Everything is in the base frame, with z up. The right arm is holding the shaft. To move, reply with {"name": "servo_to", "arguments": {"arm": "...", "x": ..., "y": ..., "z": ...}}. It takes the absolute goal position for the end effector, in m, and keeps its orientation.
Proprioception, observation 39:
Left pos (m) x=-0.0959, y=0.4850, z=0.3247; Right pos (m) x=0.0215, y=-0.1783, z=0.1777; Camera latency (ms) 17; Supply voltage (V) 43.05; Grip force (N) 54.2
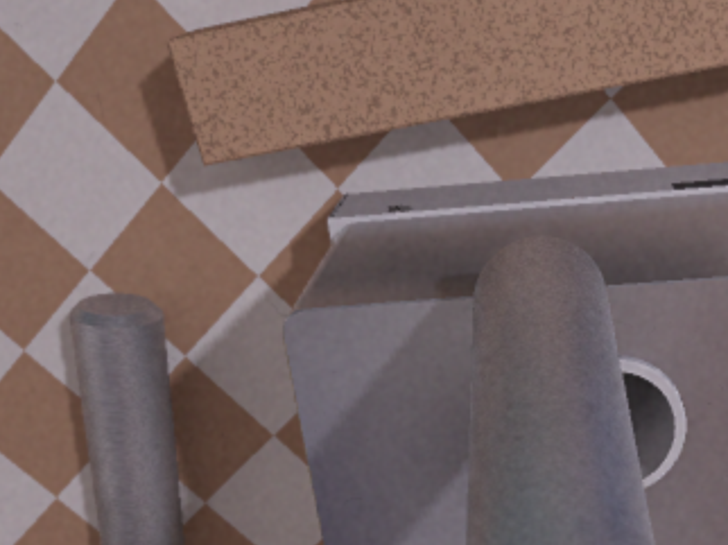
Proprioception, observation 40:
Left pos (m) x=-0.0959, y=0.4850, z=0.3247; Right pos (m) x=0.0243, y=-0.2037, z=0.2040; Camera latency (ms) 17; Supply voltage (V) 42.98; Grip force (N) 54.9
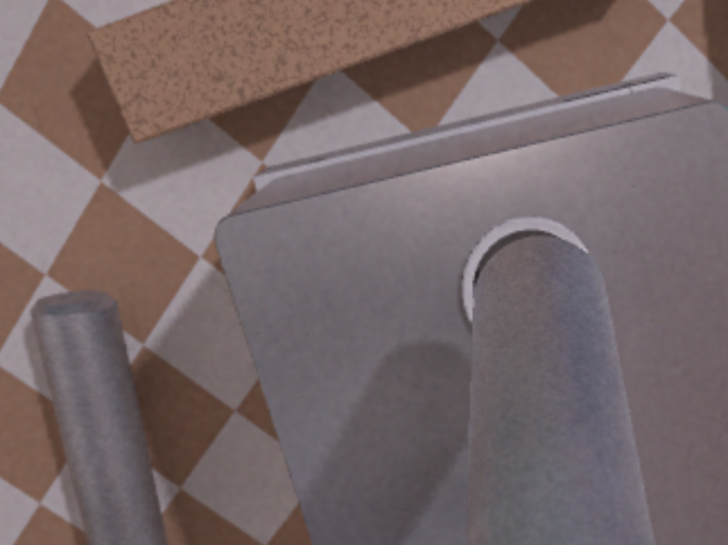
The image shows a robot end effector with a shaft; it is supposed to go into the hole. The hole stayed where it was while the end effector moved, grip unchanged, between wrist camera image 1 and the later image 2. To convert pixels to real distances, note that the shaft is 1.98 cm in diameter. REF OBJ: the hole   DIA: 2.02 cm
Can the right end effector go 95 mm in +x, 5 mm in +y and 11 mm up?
{"name": "servo_to", "arguments": {"arm": "right", "x": 0.1193, "y": -0.1987, "z": 0.2150}}
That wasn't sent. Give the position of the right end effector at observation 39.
x=0.0215, y=-0.1783, z=0.1777
